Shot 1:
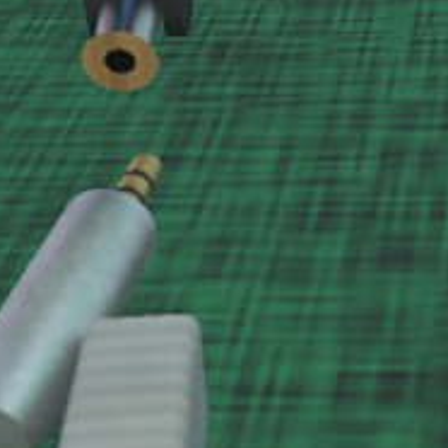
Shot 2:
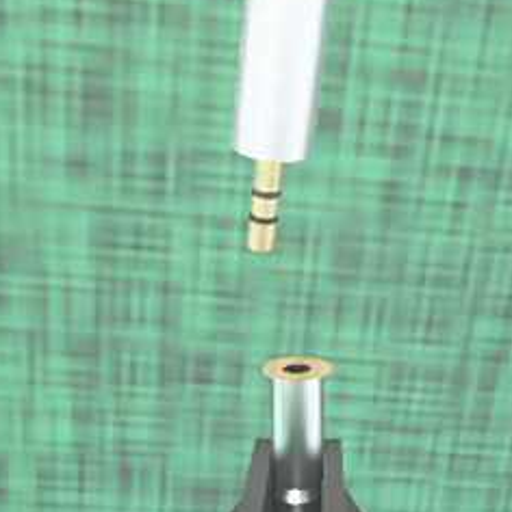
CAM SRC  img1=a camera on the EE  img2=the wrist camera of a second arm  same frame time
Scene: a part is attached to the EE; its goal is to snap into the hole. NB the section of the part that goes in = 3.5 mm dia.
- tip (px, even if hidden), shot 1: [148, 165]
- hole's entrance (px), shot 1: [120, 61]
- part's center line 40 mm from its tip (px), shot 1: [16, 392]
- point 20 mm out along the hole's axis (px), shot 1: [95, 180]
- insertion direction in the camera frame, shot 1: [-0.03, -0.61, 0.79]
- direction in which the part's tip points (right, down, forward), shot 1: [0.11, -0.39, 0.91]
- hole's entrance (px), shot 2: [296, 368]
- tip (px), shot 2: [259, 248]
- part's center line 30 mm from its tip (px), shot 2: [286, 15]
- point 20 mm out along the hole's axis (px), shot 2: [295, 216]
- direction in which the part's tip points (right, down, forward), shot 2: [-0.14, 0.91, 0.40]
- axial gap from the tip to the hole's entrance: 15 mm
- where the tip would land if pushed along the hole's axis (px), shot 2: [261, 363]
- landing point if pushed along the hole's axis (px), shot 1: [163, 75]

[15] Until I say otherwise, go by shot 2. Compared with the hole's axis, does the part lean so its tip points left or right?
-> left

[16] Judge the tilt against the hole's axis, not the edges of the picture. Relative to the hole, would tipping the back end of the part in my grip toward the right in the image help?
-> No

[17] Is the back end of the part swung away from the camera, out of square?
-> No

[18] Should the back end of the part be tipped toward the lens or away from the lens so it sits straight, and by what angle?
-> Away from the lens, 15°

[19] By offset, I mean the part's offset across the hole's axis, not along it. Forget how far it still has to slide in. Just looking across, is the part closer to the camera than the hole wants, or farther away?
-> farther away

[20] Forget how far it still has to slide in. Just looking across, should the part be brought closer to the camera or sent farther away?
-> closer

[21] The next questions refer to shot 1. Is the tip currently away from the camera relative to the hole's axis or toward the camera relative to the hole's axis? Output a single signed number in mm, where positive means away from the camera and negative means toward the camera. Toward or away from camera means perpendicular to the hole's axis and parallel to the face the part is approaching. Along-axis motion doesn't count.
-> 1

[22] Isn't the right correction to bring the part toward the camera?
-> Yes

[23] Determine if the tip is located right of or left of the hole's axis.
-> right

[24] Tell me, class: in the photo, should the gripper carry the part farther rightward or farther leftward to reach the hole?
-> It should carry it farther leftward.
